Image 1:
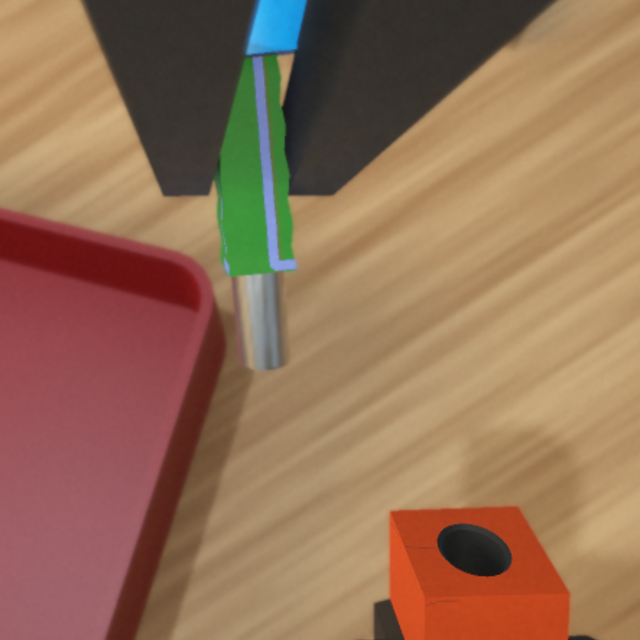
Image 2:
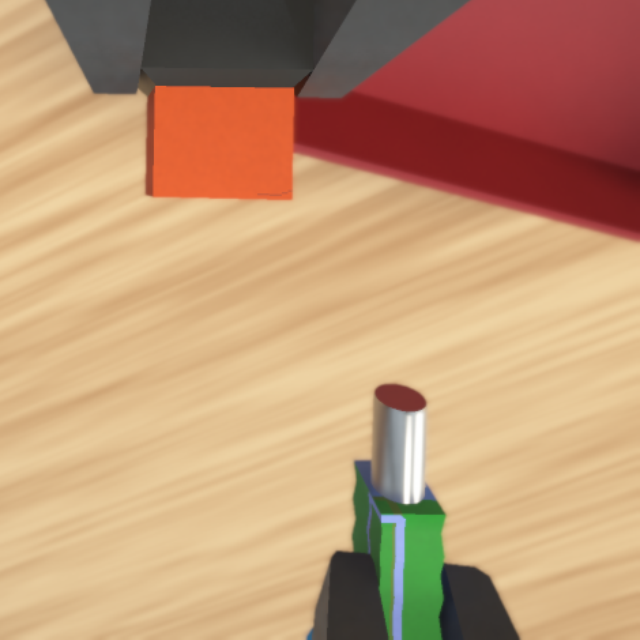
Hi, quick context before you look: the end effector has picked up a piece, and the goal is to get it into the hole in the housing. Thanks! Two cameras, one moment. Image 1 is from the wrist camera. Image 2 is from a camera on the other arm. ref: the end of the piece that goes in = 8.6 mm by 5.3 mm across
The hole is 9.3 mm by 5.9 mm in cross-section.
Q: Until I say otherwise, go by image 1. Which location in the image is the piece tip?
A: [264, 361]
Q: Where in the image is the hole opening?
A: [473, 549]
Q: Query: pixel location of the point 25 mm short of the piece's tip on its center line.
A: [244, 116]
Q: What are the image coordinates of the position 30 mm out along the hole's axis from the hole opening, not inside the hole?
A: [480, 272]
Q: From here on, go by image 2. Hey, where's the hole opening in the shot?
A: [213, 197]
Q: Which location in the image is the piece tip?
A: [400, 396]
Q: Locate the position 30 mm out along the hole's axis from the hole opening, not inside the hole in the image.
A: [208, 485]
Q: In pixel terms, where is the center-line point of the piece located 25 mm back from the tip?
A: [393, 614]
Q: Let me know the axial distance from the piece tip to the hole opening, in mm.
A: 20.6 mm
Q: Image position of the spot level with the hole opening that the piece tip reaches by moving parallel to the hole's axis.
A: [402, 201]
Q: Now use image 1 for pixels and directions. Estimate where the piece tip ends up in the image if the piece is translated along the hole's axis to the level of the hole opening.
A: [270, 539]
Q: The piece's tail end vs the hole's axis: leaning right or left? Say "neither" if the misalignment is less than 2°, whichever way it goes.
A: left
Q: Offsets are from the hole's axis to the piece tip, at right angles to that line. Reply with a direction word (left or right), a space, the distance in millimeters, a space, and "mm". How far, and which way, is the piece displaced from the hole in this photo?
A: left 20.4 mm
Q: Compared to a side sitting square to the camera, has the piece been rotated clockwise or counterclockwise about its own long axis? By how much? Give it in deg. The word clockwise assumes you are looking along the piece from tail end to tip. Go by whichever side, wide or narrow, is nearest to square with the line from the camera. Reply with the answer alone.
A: counterclockwise, 4°
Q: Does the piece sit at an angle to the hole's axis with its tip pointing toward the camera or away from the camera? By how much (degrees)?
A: toward, 11°
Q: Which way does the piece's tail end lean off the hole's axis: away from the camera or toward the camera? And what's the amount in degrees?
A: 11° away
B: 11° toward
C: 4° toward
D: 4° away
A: A
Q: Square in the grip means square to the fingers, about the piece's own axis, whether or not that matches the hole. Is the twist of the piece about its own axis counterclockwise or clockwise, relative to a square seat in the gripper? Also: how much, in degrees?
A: clockwise, 1°
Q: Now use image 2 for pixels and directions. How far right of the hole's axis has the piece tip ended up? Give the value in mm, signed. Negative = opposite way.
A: 19.3
